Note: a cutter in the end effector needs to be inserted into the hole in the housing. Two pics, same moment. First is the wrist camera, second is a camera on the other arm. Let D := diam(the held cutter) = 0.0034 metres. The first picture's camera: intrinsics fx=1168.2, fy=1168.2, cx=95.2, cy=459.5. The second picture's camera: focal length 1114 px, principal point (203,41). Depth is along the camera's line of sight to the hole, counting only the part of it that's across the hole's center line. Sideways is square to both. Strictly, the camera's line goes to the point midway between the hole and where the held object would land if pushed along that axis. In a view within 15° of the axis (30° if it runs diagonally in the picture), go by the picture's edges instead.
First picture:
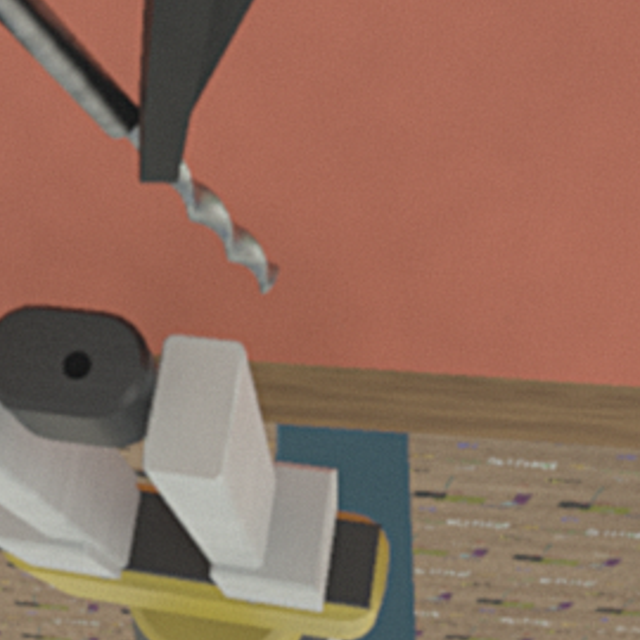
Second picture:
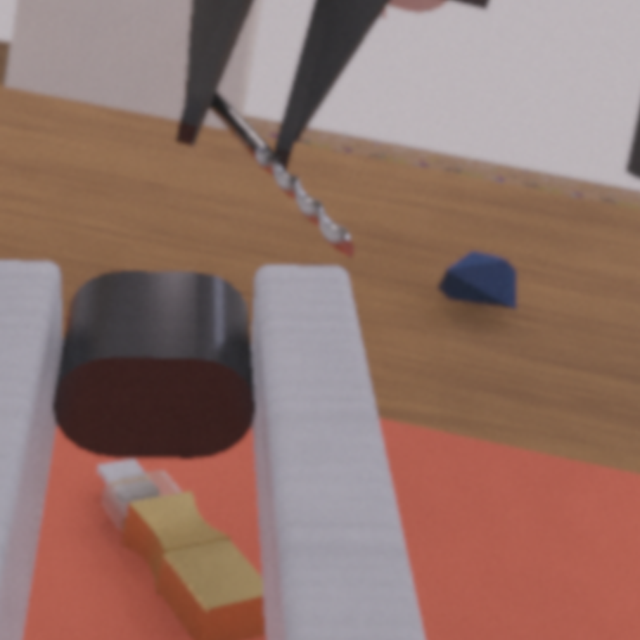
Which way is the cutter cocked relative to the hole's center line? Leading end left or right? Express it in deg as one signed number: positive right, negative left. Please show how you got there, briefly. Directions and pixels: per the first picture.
Leading end at (269,279)
30 mm back along its center line: (128,126)
If it were straight, that would be at (248,137)
The difference has a component of 102.5 px left
At about 12.64 px/mm, that's 102.5 / 12.64 = 8.1 mm
Its rear end leans asin(8.1 / 30) = 16° that way, so its leading end points right
Answer: 16

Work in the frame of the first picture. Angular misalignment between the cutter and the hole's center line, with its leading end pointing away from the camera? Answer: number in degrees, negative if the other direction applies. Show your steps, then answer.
If it were straight, the cutter would be seen about 22° from end-on
It's seen about 35° from end-on
Its rear end leans 35 - 22 = 13° farther from the camera, so its leading end points closer to the camera
Answer: -13
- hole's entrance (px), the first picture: (77,365)
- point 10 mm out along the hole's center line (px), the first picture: (58,339)
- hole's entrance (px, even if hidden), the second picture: (177,309)
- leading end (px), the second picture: (349,248)
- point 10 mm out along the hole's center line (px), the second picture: (178,262)
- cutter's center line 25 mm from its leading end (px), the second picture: (278,170)
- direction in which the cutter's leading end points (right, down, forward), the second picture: [0.35, 0.34, -0.87]
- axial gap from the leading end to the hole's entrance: 21.9 mm
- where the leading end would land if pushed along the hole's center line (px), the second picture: (371,347)
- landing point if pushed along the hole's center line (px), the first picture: (279,346)

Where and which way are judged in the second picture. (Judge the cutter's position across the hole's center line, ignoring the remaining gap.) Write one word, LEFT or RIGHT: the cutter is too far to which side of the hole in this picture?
RIGHT
